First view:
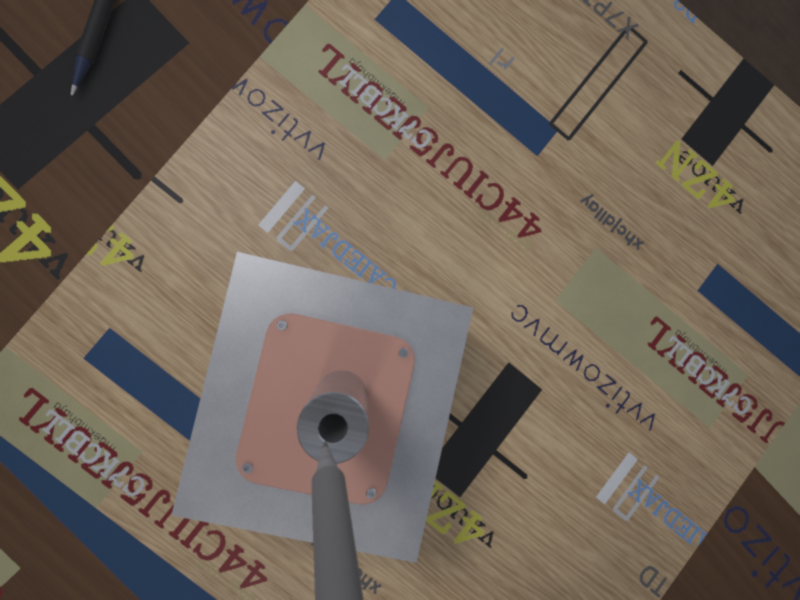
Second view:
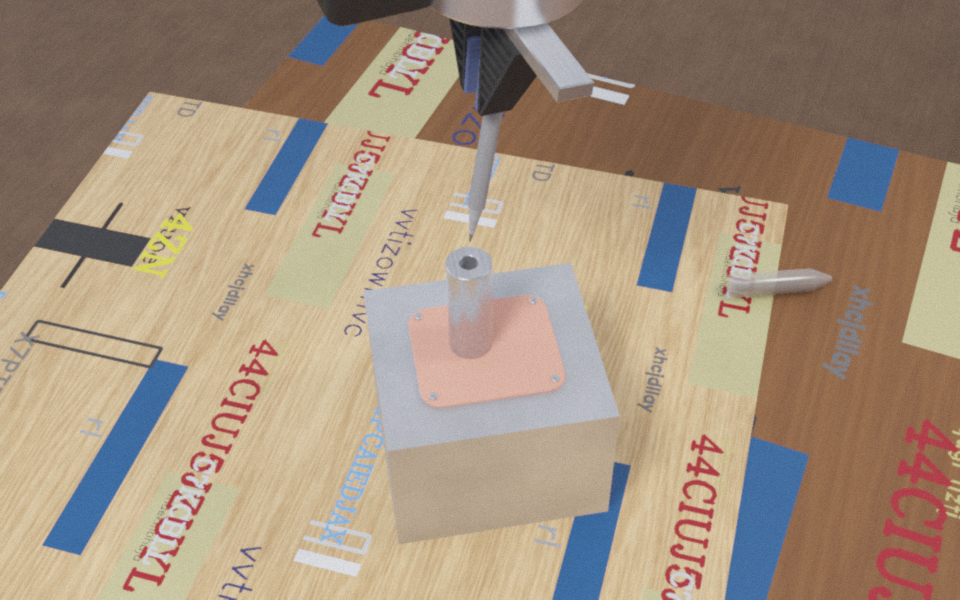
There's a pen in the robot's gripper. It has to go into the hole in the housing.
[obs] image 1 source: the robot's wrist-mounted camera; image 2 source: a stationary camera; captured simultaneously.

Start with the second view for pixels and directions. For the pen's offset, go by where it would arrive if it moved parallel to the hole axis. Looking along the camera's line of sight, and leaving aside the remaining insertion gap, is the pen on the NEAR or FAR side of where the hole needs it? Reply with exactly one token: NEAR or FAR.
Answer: NEAR

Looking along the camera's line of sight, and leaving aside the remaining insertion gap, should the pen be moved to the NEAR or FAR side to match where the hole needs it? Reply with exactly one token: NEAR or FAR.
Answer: FAR

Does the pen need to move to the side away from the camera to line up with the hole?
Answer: Yes

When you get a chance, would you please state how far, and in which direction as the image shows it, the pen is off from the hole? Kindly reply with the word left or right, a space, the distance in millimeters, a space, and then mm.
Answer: right 0.8 mm

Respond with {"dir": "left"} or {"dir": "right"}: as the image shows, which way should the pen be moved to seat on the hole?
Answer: {"dir": "left"}

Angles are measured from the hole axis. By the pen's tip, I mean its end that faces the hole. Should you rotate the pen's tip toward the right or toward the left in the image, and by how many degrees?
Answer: Toward the right, 10°

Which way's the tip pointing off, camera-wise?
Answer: Toward the camera.
